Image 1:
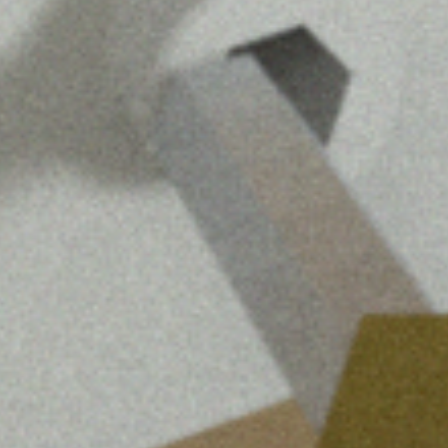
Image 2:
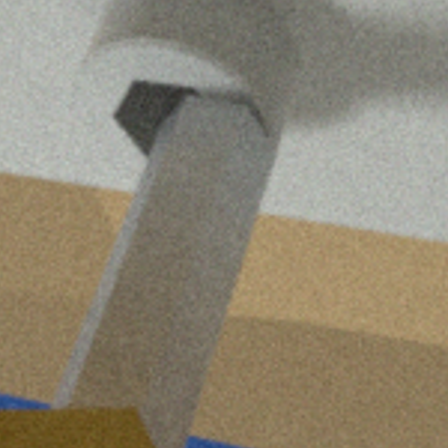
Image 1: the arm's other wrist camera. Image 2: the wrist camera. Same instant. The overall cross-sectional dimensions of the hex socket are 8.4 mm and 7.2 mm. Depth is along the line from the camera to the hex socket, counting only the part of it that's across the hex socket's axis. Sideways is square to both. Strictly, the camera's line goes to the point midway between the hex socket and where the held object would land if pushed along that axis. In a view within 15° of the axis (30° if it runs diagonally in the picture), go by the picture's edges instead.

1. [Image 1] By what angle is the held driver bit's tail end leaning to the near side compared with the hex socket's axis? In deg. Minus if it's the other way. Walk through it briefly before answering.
If it were straight, the held driver bit would be seen about 33° from end-on
It's seen about 33° from end-on
Its tail end leans 33 - 33 = 0°
Final answer: 0

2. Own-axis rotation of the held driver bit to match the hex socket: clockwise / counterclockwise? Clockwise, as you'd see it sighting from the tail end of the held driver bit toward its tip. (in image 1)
Counterclockwise

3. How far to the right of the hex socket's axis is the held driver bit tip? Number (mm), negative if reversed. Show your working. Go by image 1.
Tip at [218, 119], hex socket at [278, 98]
Gap along the axis ≈ 0.2 mm
Pushed straight in, it lands at [217, 117]
Its miss has a component of 62.1 px left
Scale that way ≈ 19.5 px/mm
Offset = 62.1 / 19.5 = 3.2 mm
Final answer: -3.2

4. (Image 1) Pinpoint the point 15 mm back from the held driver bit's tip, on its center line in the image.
[319, 276]

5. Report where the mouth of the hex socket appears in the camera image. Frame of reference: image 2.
[170, 124]

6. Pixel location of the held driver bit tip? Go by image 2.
[219, 134]

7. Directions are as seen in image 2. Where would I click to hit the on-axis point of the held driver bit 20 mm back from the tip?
[137, 368]

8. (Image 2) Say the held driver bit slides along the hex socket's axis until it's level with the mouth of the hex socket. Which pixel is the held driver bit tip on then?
[220, 132]
